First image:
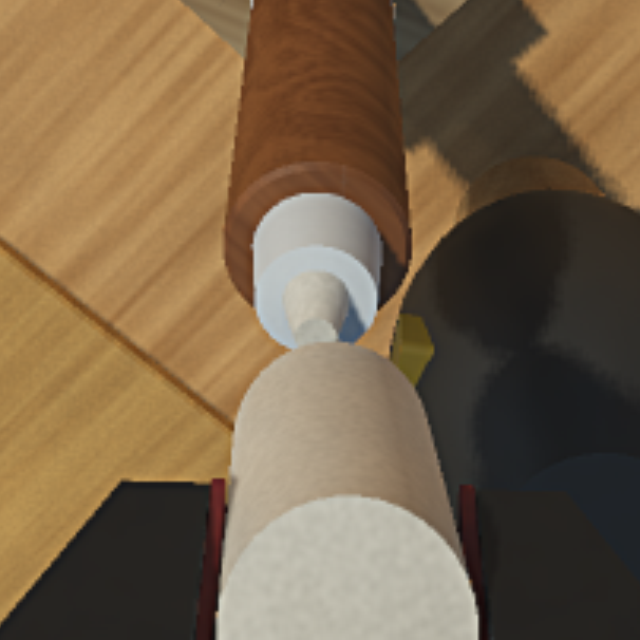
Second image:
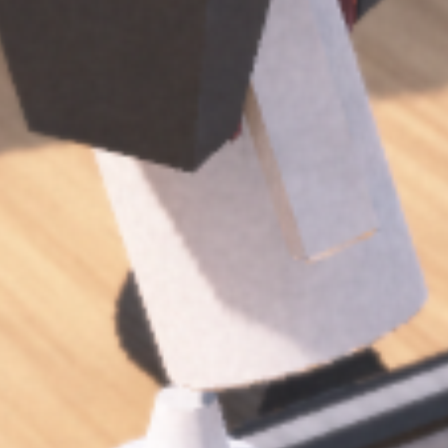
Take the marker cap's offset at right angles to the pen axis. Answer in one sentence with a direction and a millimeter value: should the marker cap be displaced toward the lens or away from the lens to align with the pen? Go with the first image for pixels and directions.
It should be displaced 7.0 mm toward the lens.

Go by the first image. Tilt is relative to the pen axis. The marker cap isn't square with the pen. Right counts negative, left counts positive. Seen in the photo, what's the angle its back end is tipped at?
-2°

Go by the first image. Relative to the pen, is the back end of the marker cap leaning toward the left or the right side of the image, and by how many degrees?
Toward the right side, 2 degrees

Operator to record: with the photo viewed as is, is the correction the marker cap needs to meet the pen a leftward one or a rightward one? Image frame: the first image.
Leftward

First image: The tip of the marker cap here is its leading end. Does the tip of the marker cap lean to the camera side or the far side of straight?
It leans to the far side, by 20°.

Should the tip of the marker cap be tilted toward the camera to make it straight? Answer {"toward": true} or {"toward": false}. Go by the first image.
{"toward": true}
